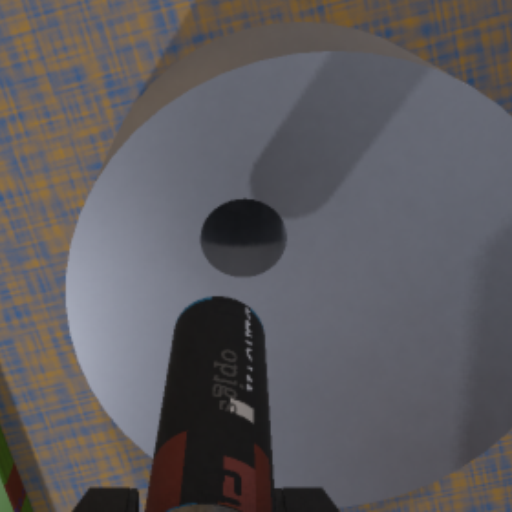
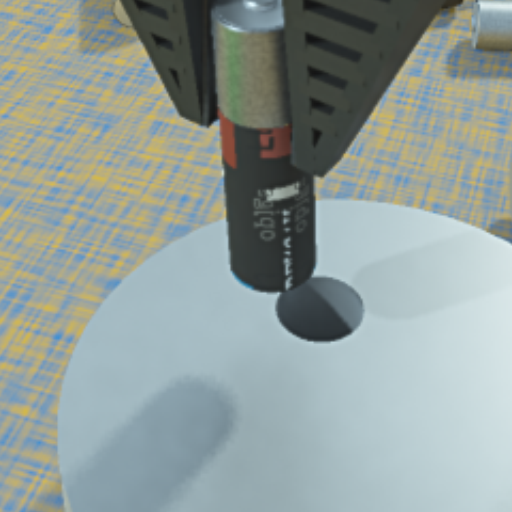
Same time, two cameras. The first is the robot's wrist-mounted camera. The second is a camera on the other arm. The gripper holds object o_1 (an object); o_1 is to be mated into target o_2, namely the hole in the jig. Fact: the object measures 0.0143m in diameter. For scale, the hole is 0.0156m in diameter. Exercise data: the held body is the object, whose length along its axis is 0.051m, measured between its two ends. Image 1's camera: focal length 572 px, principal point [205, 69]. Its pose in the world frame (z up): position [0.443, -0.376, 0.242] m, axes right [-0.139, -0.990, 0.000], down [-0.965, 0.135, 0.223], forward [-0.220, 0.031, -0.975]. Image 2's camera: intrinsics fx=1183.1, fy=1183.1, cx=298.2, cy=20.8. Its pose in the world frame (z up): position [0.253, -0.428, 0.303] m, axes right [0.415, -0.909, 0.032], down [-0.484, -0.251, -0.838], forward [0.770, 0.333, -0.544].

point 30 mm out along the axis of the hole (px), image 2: [327, 176]
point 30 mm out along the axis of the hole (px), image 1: [258, 358]
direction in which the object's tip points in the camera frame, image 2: [0.02, 0.85, 0.53]
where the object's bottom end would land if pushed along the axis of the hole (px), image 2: [271, 326]
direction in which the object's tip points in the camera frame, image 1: [0.06, -0.24, 0.97]
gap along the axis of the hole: 14.9 mm
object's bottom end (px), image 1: [219, 334]
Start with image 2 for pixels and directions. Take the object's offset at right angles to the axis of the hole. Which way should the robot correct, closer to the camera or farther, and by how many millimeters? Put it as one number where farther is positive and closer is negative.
+4.7 mm
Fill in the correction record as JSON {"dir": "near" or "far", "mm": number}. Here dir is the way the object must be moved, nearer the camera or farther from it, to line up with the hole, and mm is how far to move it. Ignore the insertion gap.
{"dir": "far", "mm": 4.7}
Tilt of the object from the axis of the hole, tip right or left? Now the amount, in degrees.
right, 3.2°
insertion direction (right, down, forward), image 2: [-0.03, 0.84, 0.54]
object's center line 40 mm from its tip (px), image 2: [263, 62]
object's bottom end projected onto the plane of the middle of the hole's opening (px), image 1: [217, 279]
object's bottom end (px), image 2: [273, 263]
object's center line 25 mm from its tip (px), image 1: [211, 483]
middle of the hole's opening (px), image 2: [319, 308]
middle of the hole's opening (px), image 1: [243, 238]
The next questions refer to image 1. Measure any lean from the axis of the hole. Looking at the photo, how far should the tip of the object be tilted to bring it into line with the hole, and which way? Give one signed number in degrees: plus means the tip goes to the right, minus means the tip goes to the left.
-3.3°
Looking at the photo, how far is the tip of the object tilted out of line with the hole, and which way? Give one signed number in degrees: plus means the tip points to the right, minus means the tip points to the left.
3.3°
